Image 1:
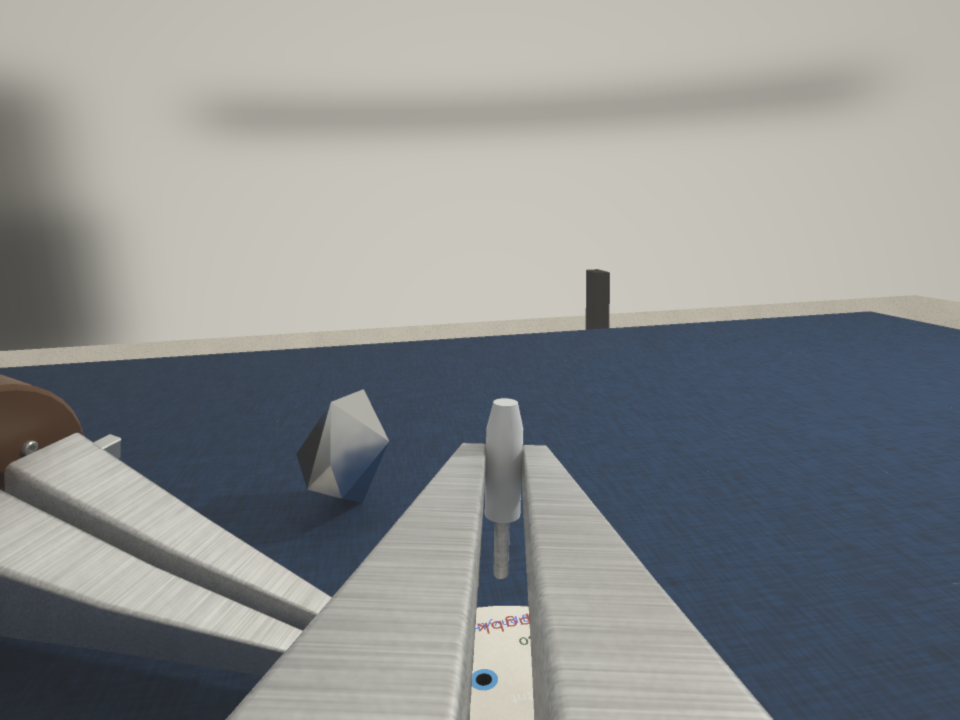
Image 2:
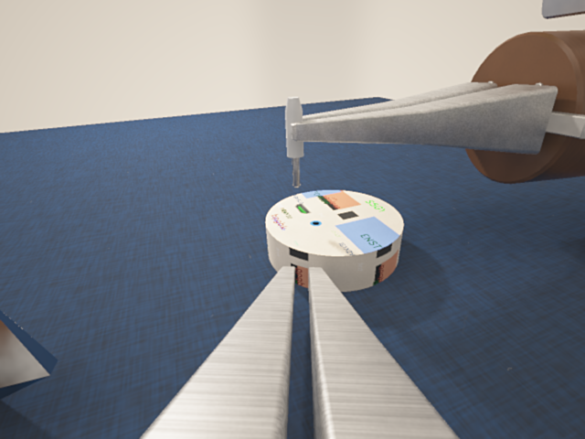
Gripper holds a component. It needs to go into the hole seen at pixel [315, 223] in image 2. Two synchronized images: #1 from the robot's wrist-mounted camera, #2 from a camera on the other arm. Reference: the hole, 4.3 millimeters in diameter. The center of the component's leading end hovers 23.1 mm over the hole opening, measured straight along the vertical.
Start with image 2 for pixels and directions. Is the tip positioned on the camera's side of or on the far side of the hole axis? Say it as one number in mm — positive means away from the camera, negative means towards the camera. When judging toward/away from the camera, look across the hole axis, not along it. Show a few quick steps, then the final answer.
Image 2: tip at [296, 186], hole at [315, 223]
Image 1: tip at [500, 575], hole at [483, 679]
Let g be the gap along the axis, d the offset away from image 2's camera, and s the offset to the right in image 2
s ≈ -11.1 mm
In image 2 it looks 21.3 mm out along the axis: 0.87 g + 0.49 d + 0.02 s = 21.3
In image 1 it looks 5.5 mm across the axis (right is positive): 0.96 d - 0.26 s = 5.5
Solving: g = 23.2 mm, d = 2.7 mm
So: +2.7
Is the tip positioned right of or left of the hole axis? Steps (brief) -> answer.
Tip at [296, 186], hole at [315, 223]
Gap along the axis ≈ 23.1 mm
Pushed straight in, it lands at [297, 221]
Its miss has a component of 18.2 px left
Scale that way ≈ 1.64 px/mm
Offset = 18.2 / 1.64 = 11.1 mm
So: left
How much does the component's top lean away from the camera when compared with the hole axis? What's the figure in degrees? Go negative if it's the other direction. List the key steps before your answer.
If it were straight, the component would be seen about 67° from end-on
It's seen about 70° from end-on
Its top leans 70 - 67 = 3° away from the camera, so its tip points towards the camera
So: +3
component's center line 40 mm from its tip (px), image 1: [504, 433]
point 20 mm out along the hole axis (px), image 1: [481, 611]
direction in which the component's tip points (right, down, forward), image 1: [-0.02, 0.97, 0.23]
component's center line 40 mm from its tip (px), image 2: [293, 114]
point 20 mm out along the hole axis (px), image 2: [315, 193]
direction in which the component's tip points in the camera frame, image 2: [0.04, 0.90, 0.43]
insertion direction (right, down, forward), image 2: [0.03, 0.88, 0.48]
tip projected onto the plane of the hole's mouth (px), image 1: [503, 651]
